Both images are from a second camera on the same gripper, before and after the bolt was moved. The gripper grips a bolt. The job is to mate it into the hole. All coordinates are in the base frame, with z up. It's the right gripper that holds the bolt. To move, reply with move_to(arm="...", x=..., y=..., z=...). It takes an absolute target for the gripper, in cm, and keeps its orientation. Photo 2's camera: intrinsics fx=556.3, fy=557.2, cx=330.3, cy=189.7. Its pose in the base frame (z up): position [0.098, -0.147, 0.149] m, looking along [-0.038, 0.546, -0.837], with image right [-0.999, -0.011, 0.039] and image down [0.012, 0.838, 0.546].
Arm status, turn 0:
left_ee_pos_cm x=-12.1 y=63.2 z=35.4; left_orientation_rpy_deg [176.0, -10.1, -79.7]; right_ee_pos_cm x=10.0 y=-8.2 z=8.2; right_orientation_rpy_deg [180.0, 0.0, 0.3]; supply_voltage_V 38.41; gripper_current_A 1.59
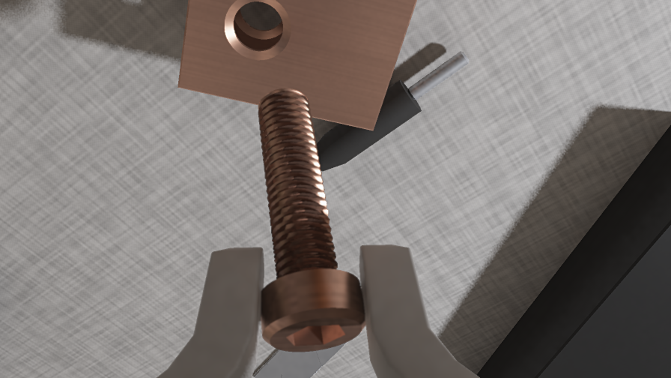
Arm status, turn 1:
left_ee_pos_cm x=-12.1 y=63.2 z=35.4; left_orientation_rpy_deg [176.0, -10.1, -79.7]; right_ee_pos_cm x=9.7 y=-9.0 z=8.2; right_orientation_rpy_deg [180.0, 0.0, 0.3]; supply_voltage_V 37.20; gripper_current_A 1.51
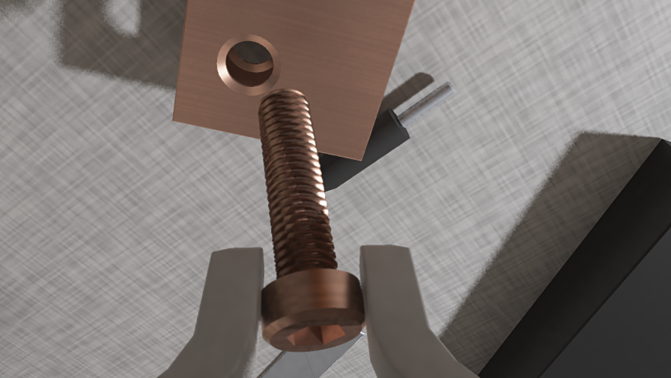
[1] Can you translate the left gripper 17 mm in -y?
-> move_to(arm="left", x=-12.1, y=61.5, z=35.4)

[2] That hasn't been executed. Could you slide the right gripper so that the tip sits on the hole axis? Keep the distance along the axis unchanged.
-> move_to(arm="right", x=10.6, y=-8.9, z=8.2)
